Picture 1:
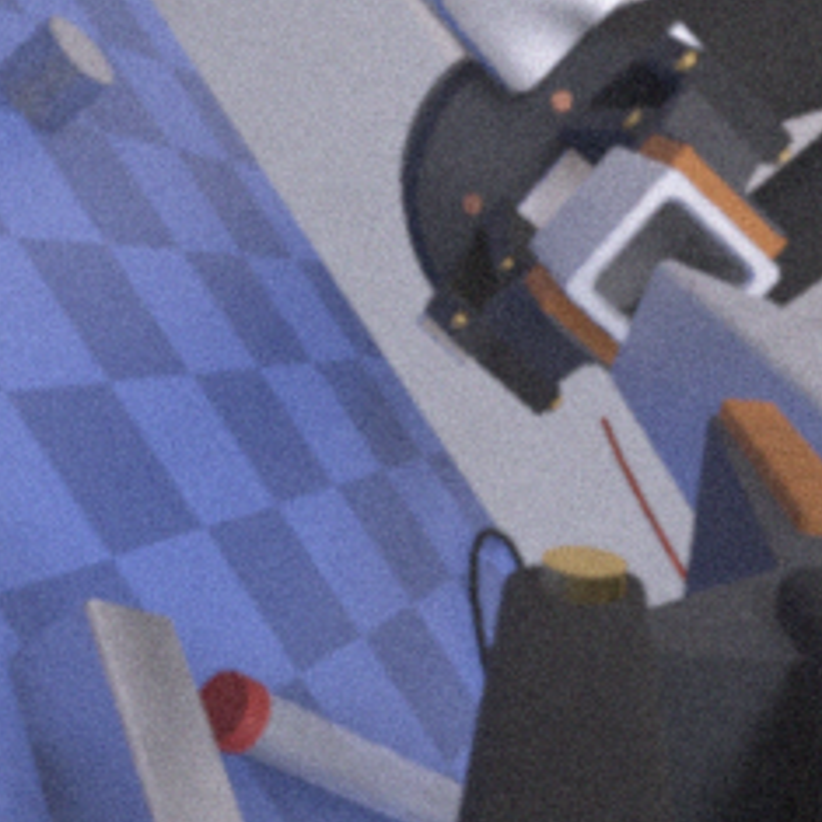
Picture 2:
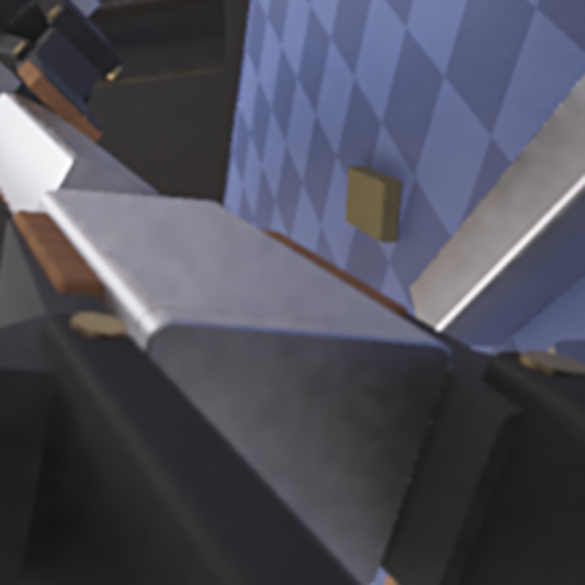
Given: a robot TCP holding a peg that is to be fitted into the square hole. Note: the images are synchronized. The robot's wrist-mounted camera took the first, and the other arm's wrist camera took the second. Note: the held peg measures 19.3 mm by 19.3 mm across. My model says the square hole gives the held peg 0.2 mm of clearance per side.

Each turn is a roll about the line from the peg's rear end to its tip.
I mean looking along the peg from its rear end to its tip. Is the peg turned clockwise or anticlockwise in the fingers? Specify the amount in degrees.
Clockwise, 17.5°
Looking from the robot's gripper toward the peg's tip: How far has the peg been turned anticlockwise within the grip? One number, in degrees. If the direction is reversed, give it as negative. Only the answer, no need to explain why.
-17.5
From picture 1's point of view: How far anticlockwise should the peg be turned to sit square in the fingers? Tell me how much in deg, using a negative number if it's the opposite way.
17.5
